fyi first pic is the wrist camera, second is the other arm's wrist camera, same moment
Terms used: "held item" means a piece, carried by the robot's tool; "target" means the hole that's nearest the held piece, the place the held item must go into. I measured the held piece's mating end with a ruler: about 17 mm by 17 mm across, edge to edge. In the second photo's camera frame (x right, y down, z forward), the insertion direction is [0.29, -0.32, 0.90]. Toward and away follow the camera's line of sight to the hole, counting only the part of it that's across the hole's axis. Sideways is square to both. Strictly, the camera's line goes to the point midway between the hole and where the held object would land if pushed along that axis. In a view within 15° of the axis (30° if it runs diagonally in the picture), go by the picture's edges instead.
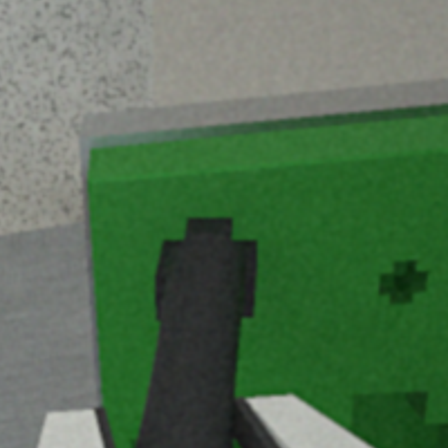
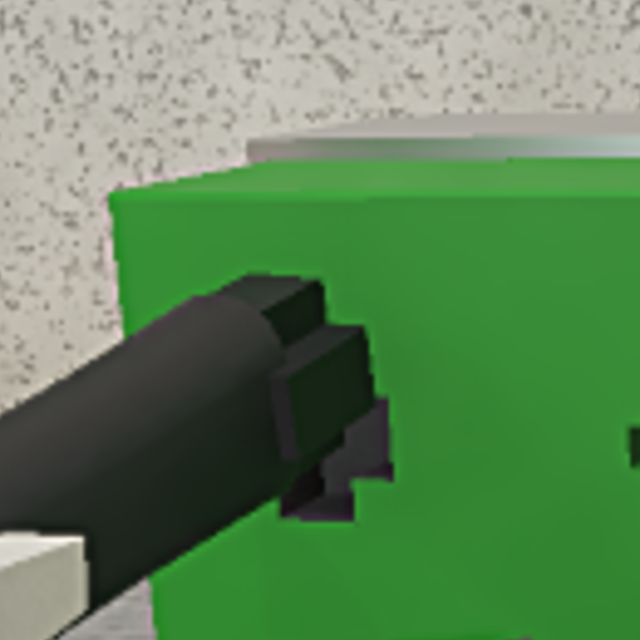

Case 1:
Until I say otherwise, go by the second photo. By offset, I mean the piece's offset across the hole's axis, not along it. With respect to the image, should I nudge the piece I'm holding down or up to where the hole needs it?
down

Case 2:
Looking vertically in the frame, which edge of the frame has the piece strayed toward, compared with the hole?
The top edge

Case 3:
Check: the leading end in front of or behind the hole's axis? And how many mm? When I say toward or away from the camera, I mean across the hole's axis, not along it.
4.5 mm in front

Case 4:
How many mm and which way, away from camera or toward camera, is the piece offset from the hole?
4.5 mm toward the camera.

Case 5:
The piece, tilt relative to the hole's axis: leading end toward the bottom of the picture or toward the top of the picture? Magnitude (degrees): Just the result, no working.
6° up

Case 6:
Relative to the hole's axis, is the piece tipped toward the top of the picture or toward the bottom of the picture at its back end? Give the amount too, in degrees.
6° down

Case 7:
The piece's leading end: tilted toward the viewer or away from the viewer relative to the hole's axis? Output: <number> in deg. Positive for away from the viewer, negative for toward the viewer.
-12

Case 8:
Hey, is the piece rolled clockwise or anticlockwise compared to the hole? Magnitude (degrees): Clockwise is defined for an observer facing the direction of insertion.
1° clockwise

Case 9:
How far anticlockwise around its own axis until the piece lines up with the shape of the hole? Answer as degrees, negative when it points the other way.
1
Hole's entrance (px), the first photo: (200, 297)
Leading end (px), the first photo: (209, 258)
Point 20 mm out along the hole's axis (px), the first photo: (212, 334)
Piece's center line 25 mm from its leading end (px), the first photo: (200, 327)
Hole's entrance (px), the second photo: (310, 436)
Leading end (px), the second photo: (301, 357)
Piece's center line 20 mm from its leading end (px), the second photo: (180, 432)
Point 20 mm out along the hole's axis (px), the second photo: (219, 481)
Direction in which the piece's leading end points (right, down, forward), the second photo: [0.43, -0.46, 0.77]
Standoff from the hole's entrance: 3.4 mm
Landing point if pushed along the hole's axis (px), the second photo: (315, 351)
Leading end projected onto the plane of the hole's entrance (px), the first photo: (207, 253)

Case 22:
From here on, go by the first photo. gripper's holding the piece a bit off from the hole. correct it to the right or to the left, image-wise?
to the left
